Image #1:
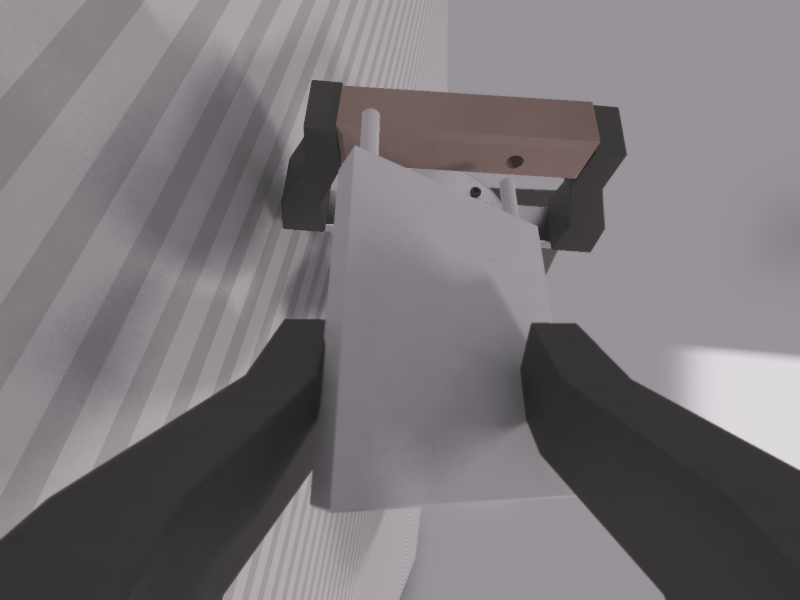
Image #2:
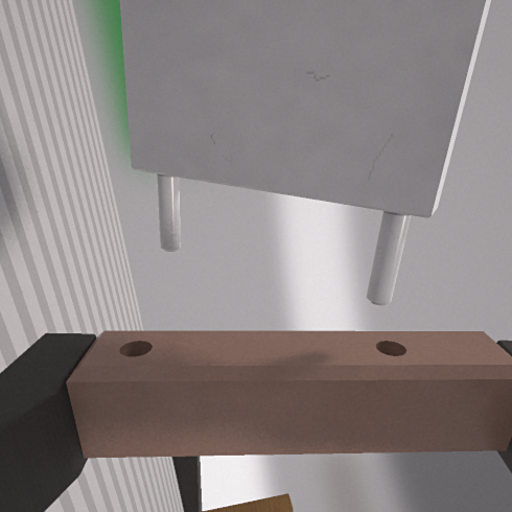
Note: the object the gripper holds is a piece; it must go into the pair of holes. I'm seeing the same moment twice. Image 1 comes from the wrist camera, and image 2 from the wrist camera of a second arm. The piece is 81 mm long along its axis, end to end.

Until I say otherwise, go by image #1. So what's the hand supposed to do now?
Swing the piece's back end 2.8 degrees left, pivoting on its tip. Roll it 29.8 degrees counterclockwise, as seen from its back end. Move the piece 1.1 mm left and 11.9 mm to the far side. Then slide it straight in.

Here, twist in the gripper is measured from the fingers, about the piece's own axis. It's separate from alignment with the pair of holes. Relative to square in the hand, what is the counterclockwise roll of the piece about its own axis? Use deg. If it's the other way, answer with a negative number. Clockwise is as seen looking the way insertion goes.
-29.8

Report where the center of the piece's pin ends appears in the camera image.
(445, 151)

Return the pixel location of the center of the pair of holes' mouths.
(441, 157)

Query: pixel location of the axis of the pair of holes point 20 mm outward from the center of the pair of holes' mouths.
(440, 212)

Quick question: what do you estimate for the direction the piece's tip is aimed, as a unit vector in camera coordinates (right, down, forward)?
[0.01, -0.92, 0.39]

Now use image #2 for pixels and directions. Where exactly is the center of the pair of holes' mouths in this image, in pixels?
(266, 348)

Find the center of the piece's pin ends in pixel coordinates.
(262, 272)

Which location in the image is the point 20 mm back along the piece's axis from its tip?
(271, 159)

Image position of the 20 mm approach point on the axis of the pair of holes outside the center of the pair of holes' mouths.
(269, 232)

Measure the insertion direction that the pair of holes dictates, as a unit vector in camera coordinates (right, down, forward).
[-0.03, 0.90, 0.43]

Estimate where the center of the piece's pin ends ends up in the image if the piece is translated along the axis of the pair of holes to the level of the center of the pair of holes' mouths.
(261, 317)

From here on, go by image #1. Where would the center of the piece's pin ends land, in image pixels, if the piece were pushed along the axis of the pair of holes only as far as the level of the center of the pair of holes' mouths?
(446, 124)

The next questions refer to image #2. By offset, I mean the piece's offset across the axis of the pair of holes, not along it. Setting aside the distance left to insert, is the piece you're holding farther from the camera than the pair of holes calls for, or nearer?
Farther

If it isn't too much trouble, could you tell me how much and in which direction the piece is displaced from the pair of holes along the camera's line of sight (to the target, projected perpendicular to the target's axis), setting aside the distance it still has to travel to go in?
11.9 mm away from the camera
